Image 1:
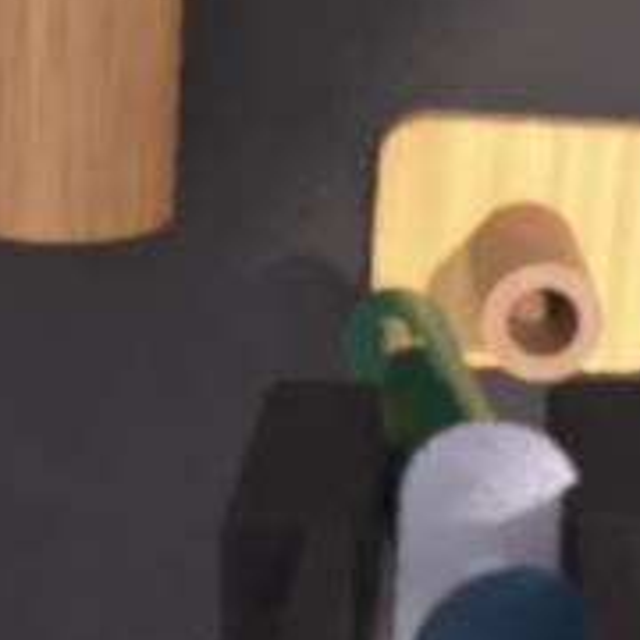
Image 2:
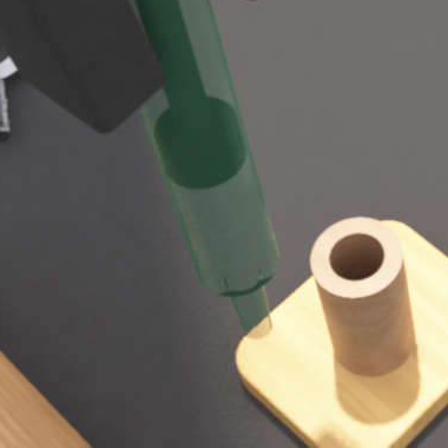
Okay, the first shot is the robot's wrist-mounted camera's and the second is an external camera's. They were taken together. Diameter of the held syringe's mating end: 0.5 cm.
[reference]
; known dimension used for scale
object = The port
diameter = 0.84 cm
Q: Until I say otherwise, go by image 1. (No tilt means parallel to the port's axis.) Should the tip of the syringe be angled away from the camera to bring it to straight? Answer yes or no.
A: no

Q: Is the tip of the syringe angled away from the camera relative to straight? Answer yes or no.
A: yes

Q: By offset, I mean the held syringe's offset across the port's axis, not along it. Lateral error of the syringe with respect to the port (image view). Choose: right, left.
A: Left

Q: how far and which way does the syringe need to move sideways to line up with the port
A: 17 mm right

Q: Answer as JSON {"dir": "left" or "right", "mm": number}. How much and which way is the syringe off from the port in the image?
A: {"dir": "left", "mm": 17}

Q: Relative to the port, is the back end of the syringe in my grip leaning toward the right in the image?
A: Yes

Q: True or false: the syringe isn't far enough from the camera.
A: True
